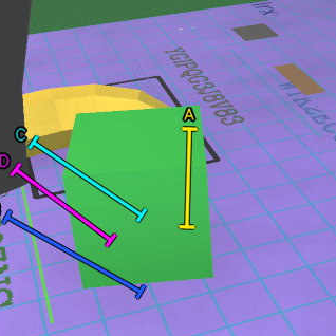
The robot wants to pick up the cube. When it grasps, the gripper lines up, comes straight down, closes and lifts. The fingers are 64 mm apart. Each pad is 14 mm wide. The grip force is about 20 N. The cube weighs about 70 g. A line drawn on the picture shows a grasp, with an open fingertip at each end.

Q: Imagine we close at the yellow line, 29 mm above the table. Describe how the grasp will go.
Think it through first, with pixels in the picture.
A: Open fingertips: (189, 128) and (186, 226)
Way in: clear.
The fingers overlap it by 14 mm from their tips.
Width at the pads: 42 mm
Once gripped, the pads press on it head-on.
Weight: about 70 g
Center of mass: (143, 193), 18 mm horizontally from the middle of where it's gripped
The pads can hold that.
Answer: It's held firmly, and lifts cleanly.
